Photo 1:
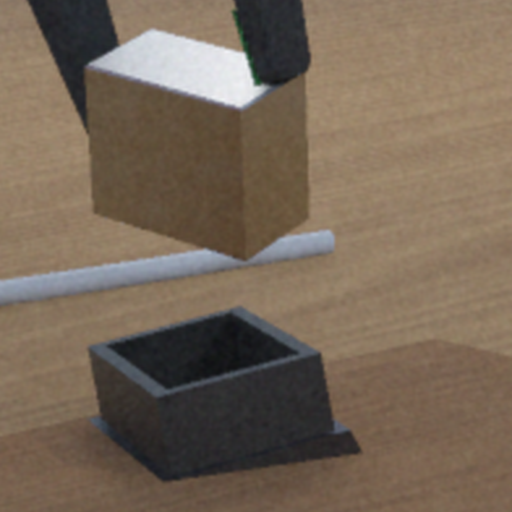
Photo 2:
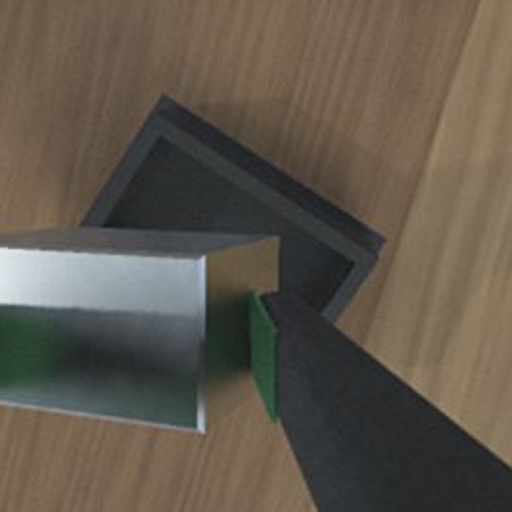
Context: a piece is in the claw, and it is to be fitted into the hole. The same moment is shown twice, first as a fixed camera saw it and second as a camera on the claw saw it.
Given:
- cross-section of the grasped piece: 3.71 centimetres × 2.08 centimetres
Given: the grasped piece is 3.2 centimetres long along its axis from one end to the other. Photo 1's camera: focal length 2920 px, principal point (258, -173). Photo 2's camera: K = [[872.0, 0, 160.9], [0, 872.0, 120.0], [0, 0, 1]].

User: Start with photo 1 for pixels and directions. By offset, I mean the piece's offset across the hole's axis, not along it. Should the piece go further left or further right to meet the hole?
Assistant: left
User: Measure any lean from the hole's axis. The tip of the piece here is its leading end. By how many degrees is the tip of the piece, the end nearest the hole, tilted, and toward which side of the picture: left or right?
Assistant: 7° to the left
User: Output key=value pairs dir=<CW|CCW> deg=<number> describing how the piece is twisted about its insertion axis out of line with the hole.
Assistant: dir=CCW deg=34
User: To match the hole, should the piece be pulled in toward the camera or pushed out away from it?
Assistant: Pushed out
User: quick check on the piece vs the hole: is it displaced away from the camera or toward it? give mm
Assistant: toward the camera, 3.6 mm
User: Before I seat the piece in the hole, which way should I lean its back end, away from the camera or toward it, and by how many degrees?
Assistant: Away from the camera, by 15 degrees.
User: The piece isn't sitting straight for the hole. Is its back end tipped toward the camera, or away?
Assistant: Toward
